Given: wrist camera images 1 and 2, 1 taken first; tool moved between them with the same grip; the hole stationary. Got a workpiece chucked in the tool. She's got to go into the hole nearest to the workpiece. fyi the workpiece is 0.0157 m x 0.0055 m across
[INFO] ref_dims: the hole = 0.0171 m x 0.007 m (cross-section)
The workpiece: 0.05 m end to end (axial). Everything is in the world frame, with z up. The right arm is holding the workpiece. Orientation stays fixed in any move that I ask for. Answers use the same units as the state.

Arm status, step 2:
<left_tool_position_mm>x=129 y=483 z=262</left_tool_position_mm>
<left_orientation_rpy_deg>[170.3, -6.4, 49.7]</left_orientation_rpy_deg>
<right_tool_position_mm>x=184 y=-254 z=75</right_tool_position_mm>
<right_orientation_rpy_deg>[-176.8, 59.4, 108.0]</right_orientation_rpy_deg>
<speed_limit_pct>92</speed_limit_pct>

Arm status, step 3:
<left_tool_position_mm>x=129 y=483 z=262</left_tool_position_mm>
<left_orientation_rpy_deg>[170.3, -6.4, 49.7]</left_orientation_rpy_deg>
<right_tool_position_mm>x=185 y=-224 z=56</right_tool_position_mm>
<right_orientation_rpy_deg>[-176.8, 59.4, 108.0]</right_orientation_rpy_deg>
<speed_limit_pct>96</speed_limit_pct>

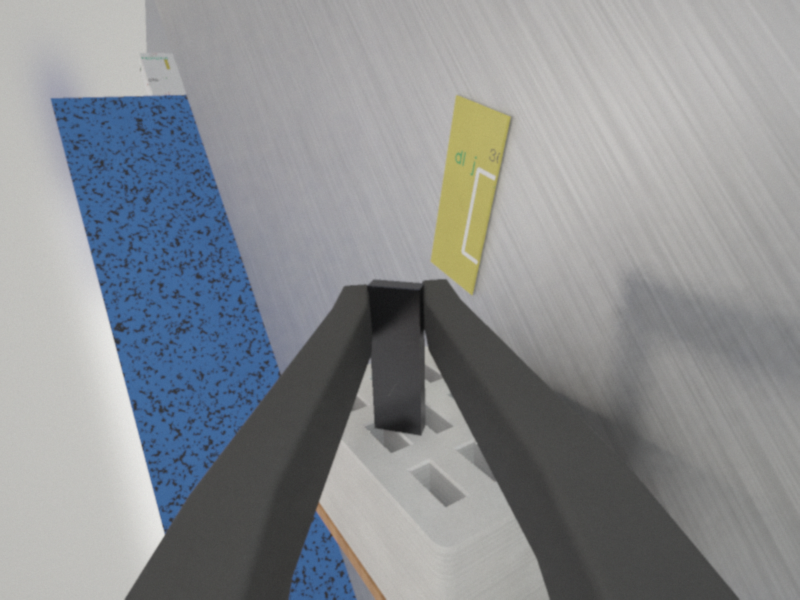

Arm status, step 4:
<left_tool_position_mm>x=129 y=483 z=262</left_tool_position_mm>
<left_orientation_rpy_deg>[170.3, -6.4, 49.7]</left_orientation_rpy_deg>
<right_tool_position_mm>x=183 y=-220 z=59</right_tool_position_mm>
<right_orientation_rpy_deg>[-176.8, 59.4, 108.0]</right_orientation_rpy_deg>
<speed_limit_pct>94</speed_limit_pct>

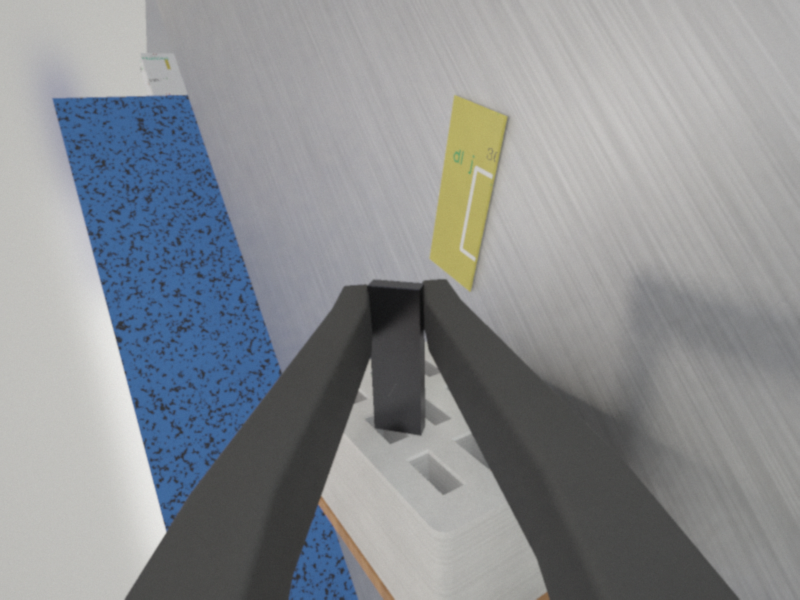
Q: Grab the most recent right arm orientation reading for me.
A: [-176.8, 59.4, 108.0]
